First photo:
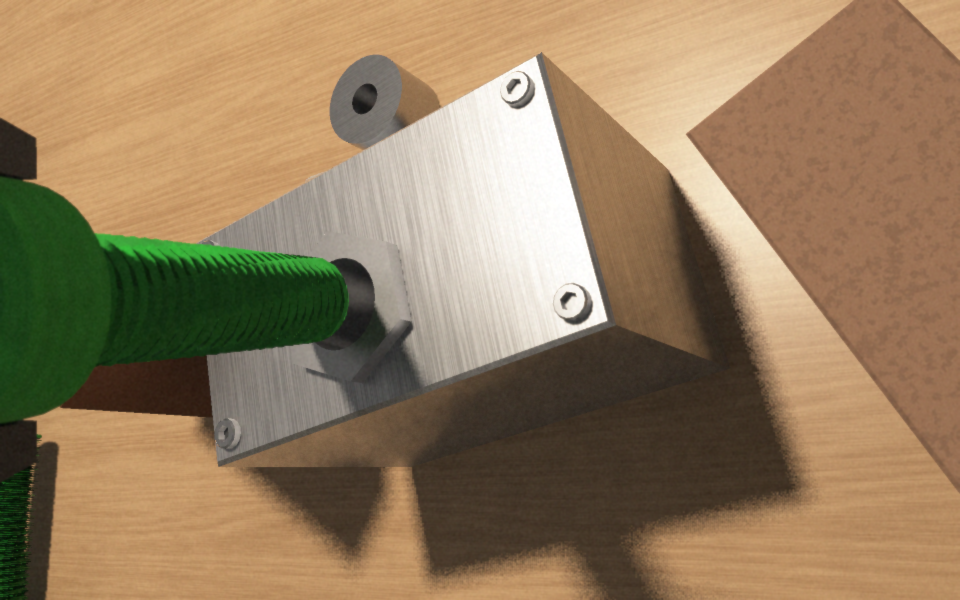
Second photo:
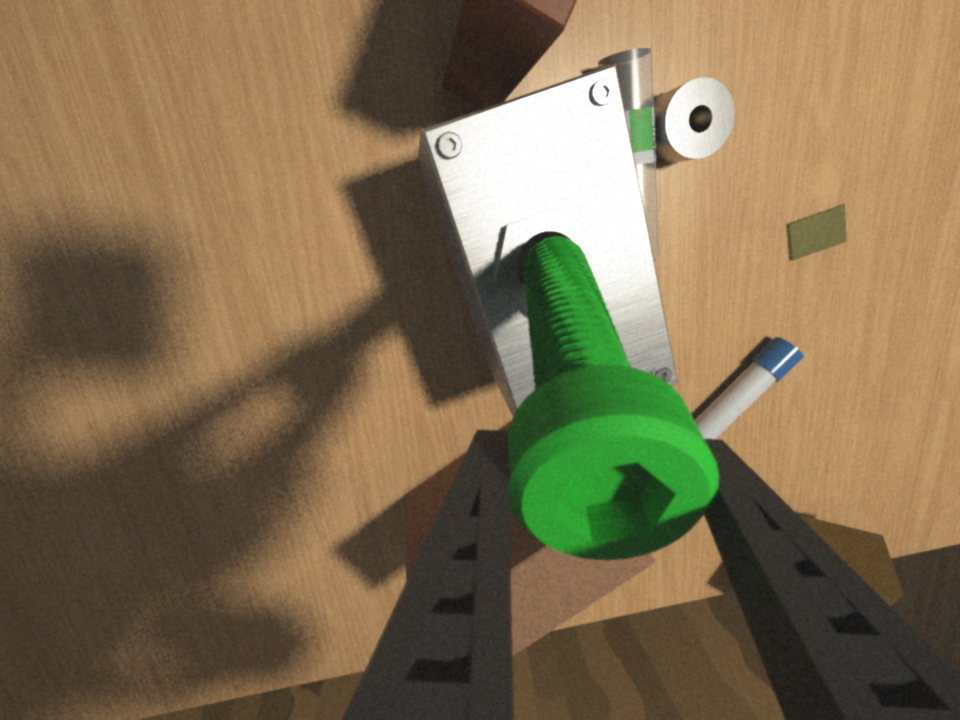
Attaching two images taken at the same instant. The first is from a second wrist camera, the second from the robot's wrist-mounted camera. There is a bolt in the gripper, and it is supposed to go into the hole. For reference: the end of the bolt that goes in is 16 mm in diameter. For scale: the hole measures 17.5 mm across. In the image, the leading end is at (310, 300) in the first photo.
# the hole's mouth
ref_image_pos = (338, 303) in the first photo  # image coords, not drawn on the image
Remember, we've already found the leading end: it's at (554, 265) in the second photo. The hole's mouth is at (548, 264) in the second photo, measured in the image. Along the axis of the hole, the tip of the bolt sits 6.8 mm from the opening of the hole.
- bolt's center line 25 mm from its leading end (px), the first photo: (230, 300)
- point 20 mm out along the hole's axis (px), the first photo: (257, 283)
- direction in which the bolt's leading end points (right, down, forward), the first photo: [0.28, 0.00, 0.96]
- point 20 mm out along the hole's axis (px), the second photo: (573, 273)
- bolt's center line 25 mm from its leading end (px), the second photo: (565, 311)
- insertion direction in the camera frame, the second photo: [-0.14, -0.30, 0.94]
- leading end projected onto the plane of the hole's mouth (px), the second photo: (547, 263)
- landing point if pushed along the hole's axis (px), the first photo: (336, 306)
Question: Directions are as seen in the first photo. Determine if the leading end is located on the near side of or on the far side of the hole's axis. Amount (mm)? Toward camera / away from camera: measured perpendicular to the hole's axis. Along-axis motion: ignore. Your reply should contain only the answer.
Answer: 0 mm
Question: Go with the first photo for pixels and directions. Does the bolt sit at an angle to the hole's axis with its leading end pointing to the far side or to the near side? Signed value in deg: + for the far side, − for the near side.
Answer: 17.3
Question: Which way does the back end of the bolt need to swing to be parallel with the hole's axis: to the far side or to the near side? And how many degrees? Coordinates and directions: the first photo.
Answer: 17.3° to the far side
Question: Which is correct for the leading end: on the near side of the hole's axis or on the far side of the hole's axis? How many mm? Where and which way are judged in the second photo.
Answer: 1 mm to the near side
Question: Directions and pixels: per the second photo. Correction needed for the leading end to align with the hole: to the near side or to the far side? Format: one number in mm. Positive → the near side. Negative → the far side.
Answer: -1
